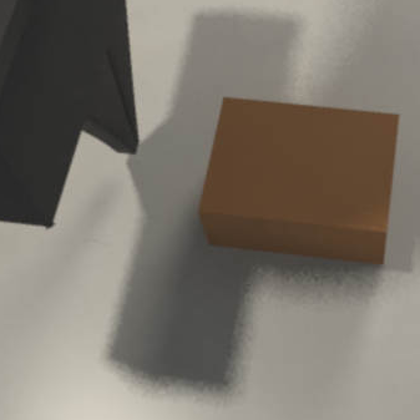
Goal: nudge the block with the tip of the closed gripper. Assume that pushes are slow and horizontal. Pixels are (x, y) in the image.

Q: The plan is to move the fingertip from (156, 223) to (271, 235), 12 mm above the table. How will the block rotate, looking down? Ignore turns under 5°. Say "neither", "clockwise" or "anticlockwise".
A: anticlockwise
